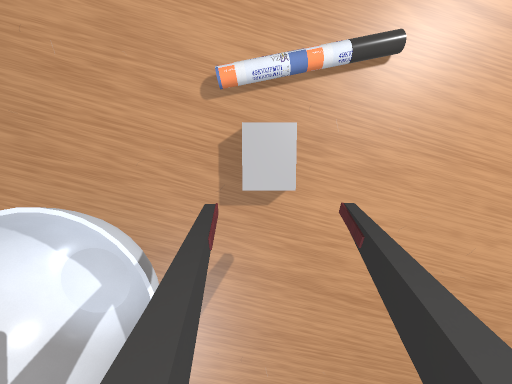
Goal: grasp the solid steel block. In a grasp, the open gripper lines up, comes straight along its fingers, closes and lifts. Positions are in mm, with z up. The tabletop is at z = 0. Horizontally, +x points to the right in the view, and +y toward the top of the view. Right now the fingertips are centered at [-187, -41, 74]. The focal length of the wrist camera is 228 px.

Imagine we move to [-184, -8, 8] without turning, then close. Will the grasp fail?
No.

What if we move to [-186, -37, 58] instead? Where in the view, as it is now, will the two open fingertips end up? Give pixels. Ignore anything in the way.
[223, 195] and [331, 194]

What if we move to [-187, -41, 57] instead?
[222, 202] and [328, 202]

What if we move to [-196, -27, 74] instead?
[200, 181] and [324, 180]

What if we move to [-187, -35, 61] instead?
[221, 193] and [331, 193]
